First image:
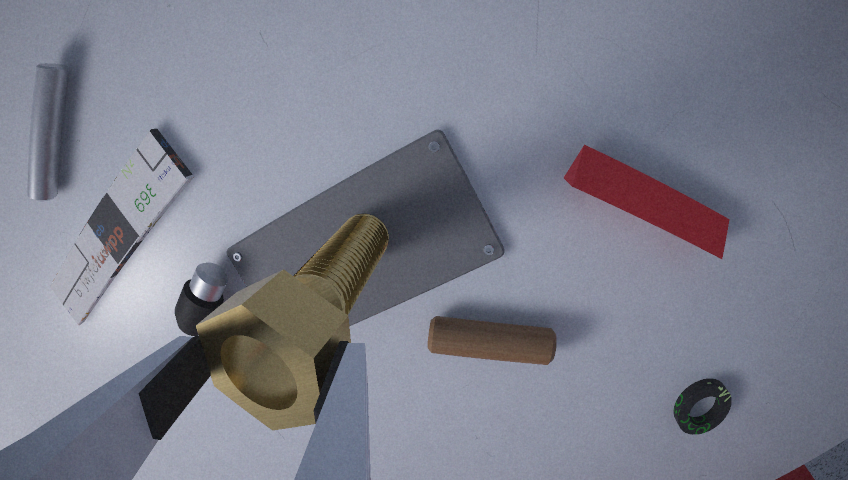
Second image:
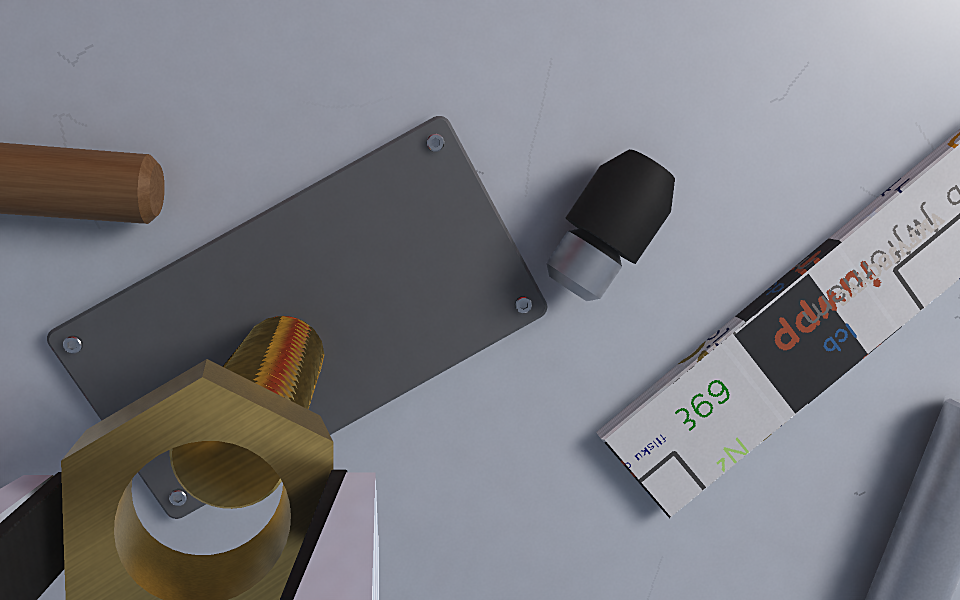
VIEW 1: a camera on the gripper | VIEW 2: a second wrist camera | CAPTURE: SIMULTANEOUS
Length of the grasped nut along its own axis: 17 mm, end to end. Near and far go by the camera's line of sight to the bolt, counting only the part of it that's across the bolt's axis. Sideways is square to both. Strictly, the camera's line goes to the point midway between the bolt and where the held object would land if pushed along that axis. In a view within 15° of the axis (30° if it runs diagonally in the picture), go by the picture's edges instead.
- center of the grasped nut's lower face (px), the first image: (294, 334)
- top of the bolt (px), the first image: (311, 308)
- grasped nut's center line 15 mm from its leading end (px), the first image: (262, 369)
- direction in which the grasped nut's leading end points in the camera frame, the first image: [0.30, -0.39, 0.87]
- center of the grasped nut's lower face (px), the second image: (209, 484)
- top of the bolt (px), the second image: (229, 455)
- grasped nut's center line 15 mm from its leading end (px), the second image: (205, 518)
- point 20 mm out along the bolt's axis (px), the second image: (200, 508)
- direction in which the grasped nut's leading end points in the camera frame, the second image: [-0.29, -0.06, 0.95]
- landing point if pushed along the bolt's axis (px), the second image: (228, 450)
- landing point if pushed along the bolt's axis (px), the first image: (311, 310)

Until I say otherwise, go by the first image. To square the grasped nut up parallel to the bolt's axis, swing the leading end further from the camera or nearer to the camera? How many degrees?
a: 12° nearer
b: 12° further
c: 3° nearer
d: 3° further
b

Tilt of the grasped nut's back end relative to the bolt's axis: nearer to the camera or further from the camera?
further

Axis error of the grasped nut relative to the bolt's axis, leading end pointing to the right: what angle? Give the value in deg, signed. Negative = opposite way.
+5

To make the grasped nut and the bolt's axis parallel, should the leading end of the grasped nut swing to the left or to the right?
left

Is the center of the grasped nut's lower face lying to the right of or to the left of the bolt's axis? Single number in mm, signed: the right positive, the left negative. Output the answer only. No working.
+1

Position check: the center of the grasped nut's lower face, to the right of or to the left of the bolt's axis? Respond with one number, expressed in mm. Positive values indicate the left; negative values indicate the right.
-1

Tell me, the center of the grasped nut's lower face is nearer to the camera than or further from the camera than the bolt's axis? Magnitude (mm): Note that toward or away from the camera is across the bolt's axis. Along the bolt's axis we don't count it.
further, 1 mm

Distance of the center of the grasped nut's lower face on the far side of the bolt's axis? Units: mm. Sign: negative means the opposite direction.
+1

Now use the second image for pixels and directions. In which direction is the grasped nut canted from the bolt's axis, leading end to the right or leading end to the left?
left

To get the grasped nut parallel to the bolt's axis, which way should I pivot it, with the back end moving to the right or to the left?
left

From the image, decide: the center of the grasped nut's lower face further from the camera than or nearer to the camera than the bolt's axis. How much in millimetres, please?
nearer, 1 mm

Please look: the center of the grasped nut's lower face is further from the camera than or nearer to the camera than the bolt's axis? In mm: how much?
nearer, 1 mm
